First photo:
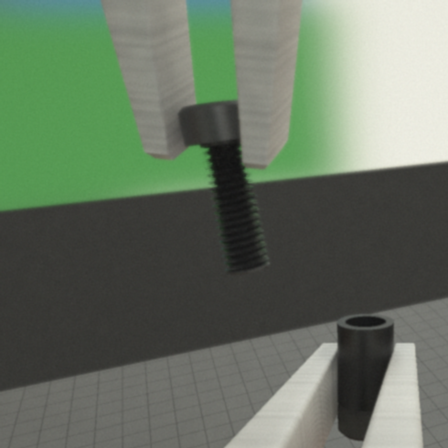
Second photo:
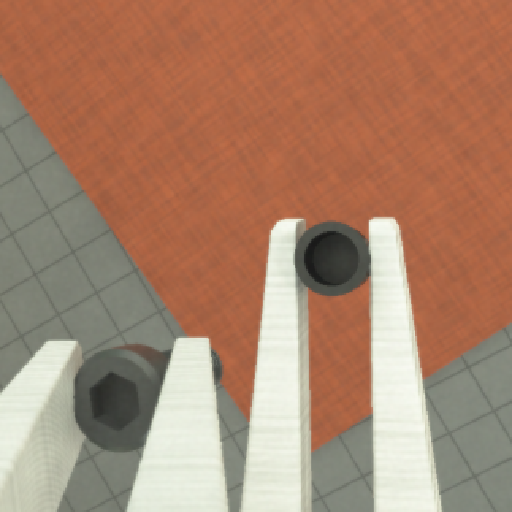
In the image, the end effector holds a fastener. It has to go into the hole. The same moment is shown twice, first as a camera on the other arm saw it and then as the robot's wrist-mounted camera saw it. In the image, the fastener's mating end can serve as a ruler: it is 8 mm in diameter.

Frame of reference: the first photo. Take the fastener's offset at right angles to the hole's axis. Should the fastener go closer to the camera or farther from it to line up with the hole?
Farther
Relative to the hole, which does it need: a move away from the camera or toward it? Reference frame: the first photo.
away
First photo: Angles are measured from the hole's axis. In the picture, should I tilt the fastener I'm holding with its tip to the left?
Yes
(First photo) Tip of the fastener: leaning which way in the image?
Right
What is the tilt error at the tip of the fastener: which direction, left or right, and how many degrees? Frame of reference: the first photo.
Right, 9°
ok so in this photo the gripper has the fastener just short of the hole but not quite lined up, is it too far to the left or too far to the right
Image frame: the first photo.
too far to the left
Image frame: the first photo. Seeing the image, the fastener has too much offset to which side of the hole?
The left
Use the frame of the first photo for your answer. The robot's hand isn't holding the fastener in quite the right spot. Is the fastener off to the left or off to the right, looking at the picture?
It's off to the left.
